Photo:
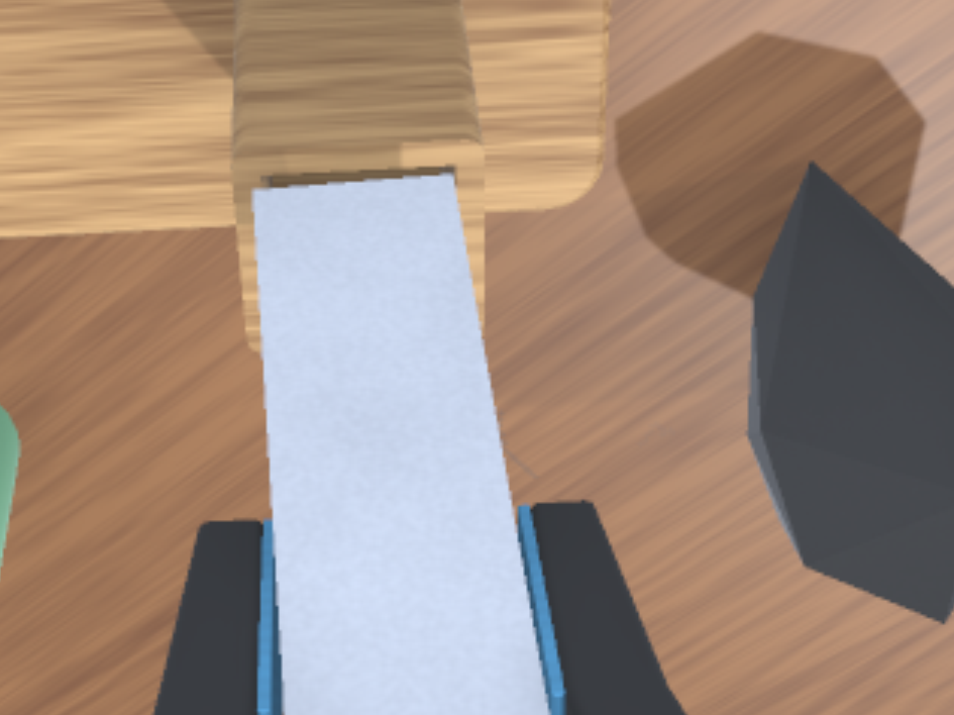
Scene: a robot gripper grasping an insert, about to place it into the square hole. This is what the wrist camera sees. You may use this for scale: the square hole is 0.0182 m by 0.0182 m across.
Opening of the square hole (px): (361, 250)
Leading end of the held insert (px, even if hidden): (356, 251)
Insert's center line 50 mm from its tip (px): (405, 677)
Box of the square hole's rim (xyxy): [260, 165, 457, 331]
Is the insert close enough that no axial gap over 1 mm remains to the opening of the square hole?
No
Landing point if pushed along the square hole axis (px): (353, 201)
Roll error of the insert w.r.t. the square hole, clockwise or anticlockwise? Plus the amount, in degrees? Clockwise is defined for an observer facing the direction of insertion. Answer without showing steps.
0°
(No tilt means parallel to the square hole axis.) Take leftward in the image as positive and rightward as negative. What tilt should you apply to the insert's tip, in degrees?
-2°
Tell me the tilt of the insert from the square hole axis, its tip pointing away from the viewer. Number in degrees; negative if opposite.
-4
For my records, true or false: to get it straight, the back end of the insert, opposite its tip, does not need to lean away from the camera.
True
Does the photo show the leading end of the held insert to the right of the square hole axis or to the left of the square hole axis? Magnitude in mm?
Left, 0.6 mm
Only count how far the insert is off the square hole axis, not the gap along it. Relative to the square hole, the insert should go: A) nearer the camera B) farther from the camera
B
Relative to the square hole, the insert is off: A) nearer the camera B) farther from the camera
A
